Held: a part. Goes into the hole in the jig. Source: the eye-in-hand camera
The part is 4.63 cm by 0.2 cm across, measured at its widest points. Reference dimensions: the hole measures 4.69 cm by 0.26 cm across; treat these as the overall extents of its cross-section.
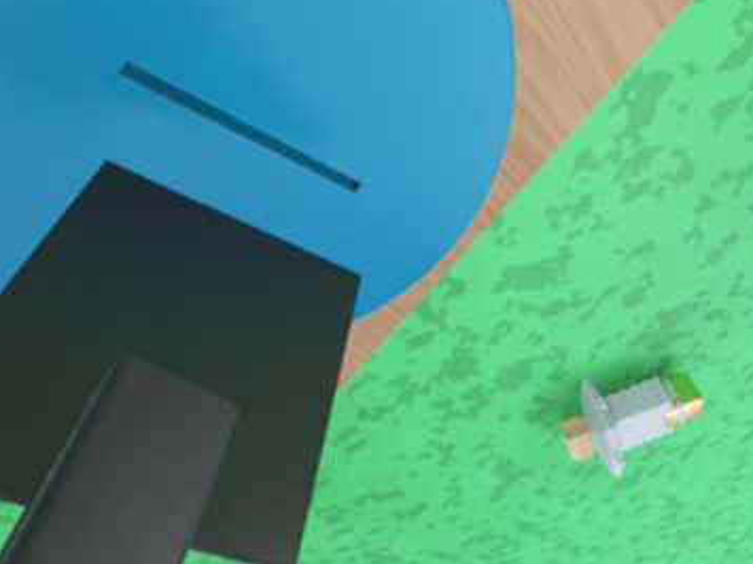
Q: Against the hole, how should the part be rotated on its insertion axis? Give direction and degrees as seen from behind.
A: Clockwise 9°

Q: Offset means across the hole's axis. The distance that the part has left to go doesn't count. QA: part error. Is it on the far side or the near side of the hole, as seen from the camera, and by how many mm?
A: Far side, 7.5 mm

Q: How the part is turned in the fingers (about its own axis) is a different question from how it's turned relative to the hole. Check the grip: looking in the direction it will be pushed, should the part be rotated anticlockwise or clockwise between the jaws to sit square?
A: It should be rotated clockwise between the jaws.

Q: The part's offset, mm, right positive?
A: -3.6 mm

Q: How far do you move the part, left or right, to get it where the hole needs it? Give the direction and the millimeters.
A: 3.6 mm right

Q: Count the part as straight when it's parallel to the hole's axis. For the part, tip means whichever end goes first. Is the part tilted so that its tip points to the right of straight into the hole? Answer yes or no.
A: yes

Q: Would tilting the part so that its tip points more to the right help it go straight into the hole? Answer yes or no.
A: no

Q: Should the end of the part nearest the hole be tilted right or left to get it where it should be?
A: left
